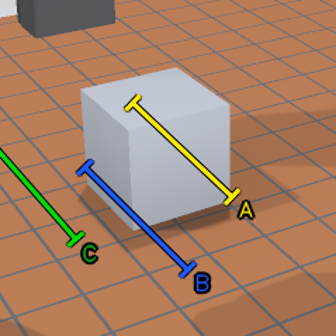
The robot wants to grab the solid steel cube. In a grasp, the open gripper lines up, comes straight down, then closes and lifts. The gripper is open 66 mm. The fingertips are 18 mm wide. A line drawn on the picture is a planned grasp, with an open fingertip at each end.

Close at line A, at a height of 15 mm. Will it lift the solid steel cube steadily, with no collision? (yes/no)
yes
